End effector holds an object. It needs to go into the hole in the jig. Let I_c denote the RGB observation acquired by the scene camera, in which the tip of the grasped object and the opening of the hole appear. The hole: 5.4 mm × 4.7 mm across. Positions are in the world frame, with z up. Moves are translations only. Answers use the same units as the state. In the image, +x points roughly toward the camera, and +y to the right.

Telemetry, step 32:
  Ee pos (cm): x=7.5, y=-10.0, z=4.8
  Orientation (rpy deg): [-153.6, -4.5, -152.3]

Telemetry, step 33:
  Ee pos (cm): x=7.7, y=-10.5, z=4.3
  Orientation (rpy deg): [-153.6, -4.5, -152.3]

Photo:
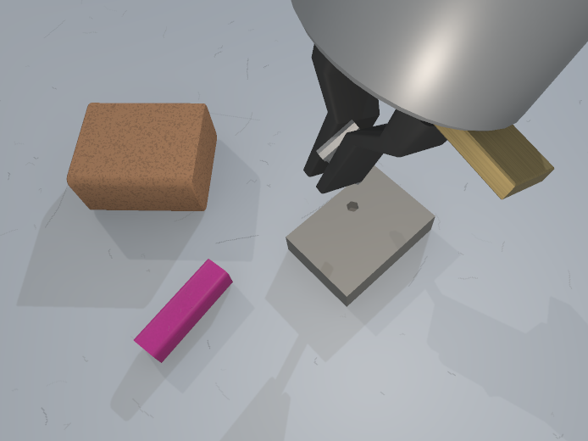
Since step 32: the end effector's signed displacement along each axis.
x=0.2, y=-0.5, z=-0.5
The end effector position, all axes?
x=7.7, y=-10.5, z=4.3
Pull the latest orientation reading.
[-153.6, -4.5, -152.3]
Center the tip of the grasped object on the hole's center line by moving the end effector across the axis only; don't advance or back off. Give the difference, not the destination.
x=0.3, y=-0.2, z=0.0
